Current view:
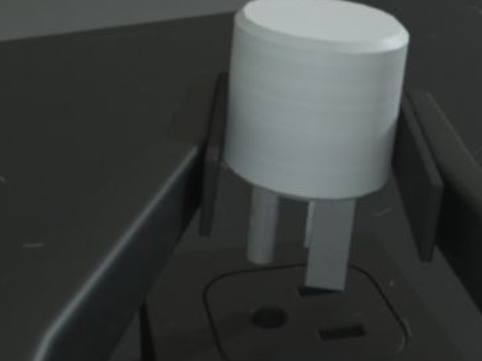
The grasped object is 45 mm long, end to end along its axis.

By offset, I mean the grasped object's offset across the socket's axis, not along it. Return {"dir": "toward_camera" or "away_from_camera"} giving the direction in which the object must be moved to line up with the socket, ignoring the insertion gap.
{"dir": "toward_camera"}
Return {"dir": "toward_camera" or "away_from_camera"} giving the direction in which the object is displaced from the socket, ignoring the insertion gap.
{"dir": "away_from_camera"}
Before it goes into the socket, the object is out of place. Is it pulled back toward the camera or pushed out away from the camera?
Pushed out
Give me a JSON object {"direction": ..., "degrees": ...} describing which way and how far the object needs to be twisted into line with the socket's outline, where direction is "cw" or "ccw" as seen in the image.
{"direction": "ccw", "degrees": 15}
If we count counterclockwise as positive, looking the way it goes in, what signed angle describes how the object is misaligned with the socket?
-15°
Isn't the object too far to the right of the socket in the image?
No
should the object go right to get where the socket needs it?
yes
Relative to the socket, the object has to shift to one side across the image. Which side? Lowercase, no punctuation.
right
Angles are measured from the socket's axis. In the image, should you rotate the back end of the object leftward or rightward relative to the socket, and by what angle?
Leftward, 6°
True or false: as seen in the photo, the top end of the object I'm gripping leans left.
False
